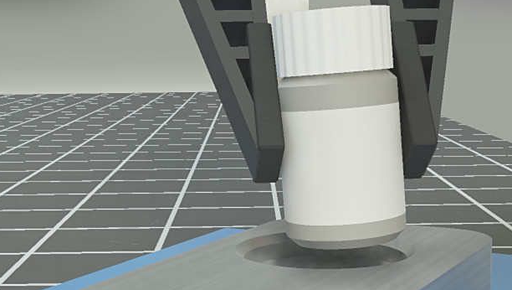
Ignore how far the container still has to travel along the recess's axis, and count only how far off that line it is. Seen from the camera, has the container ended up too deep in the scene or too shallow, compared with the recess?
Too shallow
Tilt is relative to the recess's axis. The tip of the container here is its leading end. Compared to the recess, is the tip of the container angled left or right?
Right.
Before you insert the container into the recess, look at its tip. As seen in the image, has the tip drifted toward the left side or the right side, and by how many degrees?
The right side, 4 degrees
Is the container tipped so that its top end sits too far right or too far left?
left
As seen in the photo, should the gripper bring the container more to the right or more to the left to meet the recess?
It should bring it more to the left.
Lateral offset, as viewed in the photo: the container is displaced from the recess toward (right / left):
Right
